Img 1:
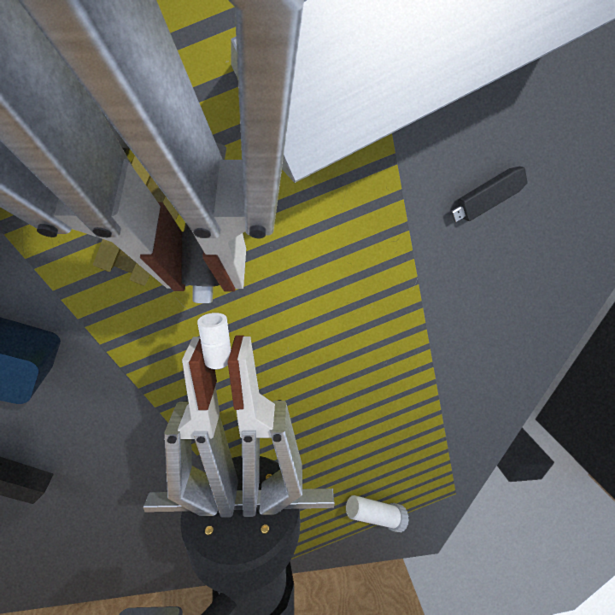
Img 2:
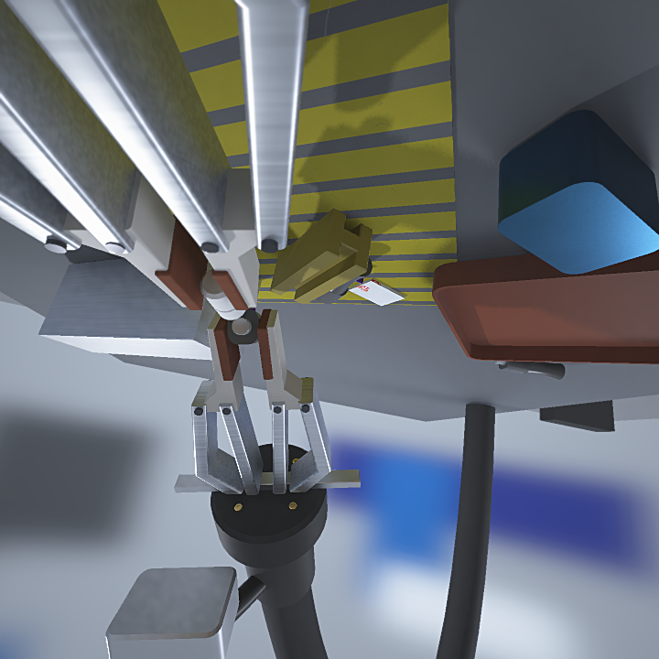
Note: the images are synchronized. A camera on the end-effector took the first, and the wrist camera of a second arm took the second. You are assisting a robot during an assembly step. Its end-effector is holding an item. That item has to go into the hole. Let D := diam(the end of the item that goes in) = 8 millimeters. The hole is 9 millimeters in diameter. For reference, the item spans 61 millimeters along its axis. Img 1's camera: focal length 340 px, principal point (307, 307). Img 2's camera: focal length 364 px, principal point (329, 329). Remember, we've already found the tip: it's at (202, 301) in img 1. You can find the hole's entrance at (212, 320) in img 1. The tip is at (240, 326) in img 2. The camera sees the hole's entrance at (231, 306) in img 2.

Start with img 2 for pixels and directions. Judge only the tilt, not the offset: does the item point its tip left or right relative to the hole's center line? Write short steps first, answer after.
Tip at (240, 326)
50 mm back along its center line: (253, 327)
If it were straight, that would be at (260, 353)
The difference has a component of 7.1 px left
At about 1.68 px/mm, that's 7.1 / 1.68 = 4.2 mm
Its back end leans asin(4.2 / 50) = 5° that way, so its tip points right
Answer: right
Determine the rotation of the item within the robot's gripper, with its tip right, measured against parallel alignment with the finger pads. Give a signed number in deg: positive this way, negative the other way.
4
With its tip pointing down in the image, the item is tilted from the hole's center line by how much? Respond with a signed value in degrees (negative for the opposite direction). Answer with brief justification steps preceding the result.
Tip at (240, 326)
50 mm back along its center line: (253, 327)
If it were straight, that would be at (260, 353)
The difference has a component of 24.2 px up in the image
At about 1.62 px/mm, that's 24.2 / 1.62 = 14.9 mm
Its back end leans asin(14.9 / 50) = 17° that way, so its tip points down in the image
Answer: 17
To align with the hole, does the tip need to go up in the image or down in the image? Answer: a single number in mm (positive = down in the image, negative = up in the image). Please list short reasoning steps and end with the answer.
Tip at (240, 326), hole at (231, 306)
Gap along the axis ≈ 12.2 mm
Pushed straight in, it lands at (233, 317)
Its miss has a component of 11.1 px down in the image
Scale that way ≈ 2.18 px/mm
Offset = 11.1 / 2.18 = 5.1 mm
Answer: -5.1
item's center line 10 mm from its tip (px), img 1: (203, 277)
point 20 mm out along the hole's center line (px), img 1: (206, 279)
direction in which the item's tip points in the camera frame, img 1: [-0.08, 0.98, 0.20]
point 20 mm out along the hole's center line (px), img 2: (242, 321)
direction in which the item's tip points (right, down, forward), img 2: [0.08, -0.01, -1.00]
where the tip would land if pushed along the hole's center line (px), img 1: (206, 326)
